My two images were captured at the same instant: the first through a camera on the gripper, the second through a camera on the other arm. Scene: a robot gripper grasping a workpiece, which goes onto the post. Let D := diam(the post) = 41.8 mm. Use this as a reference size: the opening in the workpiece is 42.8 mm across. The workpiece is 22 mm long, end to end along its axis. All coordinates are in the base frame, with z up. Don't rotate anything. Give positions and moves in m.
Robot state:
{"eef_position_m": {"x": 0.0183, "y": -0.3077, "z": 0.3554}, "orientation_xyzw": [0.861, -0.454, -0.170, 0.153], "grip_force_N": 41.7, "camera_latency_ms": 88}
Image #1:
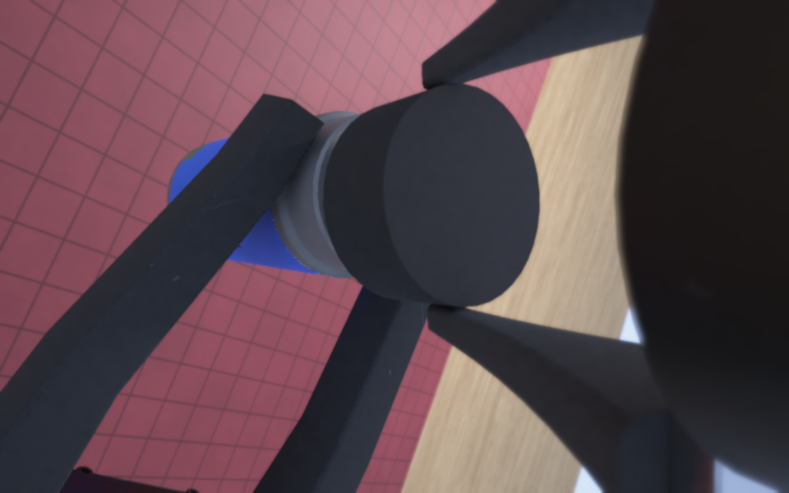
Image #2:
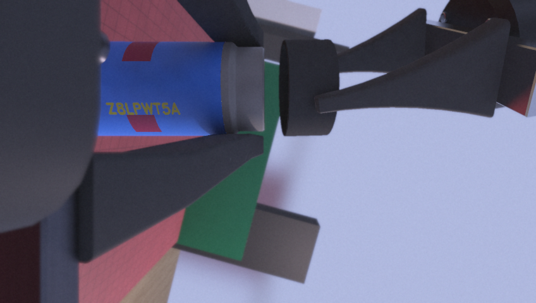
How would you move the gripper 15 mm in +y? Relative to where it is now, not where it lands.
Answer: {"x": 0.0000, "y": 0.0150, "z": 0.0000}
